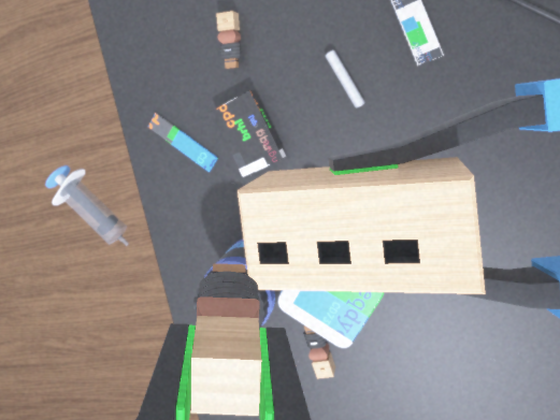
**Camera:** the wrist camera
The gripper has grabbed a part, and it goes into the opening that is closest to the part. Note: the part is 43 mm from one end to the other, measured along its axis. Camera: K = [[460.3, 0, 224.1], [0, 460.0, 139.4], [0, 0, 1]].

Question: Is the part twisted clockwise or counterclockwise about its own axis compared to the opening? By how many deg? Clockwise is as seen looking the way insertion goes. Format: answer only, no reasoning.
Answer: Clockwise, 11°
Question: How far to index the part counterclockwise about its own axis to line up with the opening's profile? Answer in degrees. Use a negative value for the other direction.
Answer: 11
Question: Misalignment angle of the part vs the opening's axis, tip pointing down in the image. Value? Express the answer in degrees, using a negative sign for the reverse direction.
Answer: -8
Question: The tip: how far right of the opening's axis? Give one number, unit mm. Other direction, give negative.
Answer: -6
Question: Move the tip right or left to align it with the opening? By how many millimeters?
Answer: Right, 6 mm
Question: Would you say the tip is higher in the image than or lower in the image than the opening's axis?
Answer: Higher
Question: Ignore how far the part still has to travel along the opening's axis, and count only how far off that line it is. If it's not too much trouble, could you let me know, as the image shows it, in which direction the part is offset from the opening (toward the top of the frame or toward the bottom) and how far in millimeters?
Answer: Toward the top of the frame, 2 mm
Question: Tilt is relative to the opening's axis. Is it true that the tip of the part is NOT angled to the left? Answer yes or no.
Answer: no
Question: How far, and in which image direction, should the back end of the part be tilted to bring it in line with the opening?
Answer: 19° to the left
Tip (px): (229, 273)
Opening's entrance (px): (272, 253)
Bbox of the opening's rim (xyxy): [256, 241, 289, 264]
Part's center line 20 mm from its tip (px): (227, 316)
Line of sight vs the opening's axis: 24°
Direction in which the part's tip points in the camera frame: [0.03, -0.24, 0.97]
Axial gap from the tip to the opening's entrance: 27 mm
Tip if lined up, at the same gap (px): (249, 283)
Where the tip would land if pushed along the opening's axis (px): (255, 245)
